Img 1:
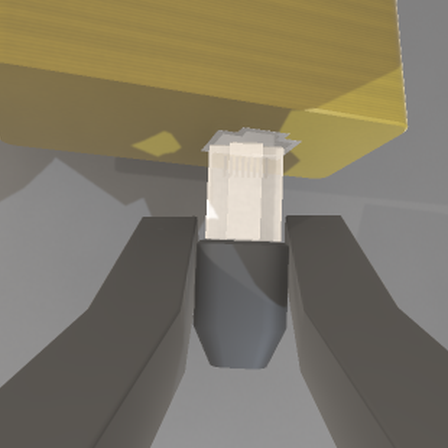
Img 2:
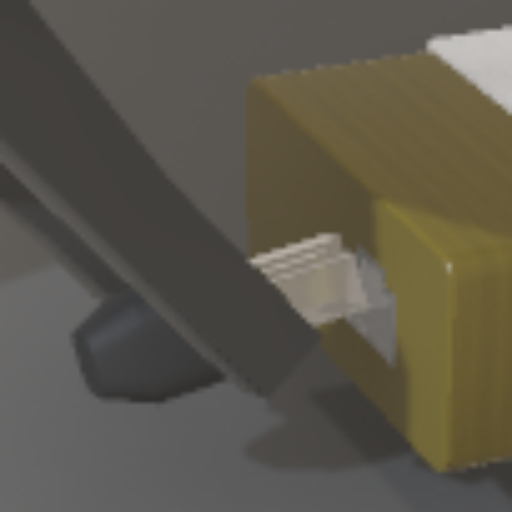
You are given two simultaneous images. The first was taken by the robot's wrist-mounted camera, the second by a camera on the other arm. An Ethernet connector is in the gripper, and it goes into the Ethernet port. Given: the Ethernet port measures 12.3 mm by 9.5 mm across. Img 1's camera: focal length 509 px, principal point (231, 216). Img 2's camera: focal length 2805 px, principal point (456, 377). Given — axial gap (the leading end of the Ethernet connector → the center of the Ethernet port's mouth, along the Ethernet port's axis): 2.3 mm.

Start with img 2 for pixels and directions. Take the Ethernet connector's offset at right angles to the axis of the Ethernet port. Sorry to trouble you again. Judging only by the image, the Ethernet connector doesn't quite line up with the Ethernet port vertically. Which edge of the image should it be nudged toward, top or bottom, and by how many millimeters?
Bottom, 4 mm
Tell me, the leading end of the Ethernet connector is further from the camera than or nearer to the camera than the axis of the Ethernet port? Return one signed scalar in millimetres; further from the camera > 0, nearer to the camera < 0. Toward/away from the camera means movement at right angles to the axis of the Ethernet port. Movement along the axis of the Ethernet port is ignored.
0
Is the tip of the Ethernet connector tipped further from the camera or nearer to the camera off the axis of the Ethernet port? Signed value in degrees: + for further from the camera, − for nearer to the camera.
-4
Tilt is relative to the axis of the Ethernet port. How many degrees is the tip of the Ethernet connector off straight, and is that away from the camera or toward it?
4°, toward the camera
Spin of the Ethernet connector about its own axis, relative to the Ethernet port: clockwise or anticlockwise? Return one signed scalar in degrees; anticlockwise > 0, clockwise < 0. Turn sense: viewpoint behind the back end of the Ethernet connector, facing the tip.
21
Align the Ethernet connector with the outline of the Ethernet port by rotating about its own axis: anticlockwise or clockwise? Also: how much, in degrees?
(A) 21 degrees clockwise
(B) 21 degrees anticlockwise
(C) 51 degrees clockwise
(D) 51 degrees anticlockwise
A
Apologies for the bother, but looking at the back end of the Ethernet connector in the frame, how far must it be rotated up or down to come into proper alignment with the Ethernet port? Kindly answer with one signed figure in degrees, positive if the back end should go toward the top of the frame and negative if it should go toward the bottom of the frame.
+8°
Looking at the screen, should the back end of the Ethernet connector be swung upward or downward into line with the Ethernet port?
upward
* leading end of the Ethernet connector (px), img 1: (246, 149)
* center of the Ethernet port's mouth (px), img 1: (250, 146)
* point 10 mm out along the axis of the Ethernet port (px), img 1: (251, 202)
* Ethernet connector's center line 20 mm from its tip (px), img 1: (241, 273)
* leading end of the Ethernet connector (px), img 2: (346, 277)
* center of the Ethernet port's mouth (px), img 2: (370, 308)
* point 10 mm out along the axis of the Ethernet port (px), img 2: (295, 322)
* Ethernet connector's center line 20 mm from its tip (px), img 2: (196, 328)
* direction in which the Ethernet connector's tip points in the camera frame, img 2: [0.89, -0.32, 0.32]
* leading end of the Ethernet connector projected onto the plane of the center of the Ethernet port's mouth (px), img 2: (363, 274)
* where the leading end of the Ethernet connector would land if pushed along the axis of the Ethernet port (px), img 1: (246, 136)
